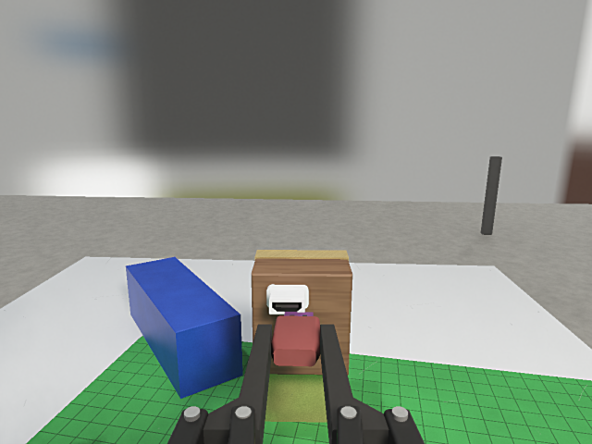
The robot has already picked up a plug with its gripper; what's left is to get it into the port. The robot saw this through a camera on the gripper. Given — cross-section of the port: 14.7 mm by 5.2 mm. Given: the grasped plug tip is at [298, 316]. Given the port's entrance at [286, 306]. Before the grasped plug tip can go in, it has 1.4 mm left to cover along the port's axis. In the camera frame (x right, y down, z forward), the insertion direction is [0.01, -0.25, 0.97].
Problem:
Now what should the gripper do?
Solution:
Swing the plug's rear end 2° to the right, pivoting on its tip. Shift the plug 6.1 mm to the left and 4.0 mm nearer to the camera. Then push it straight in.

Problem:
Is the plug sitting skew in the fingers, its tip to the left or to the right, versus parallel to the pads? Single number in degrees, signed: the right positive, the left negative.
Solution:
3
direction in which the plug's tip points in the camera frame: [0.05, -0.22, 0.97]
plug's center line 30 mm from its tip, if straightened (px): [298, 349]
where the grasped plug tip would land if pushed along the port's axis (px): [298, 314]
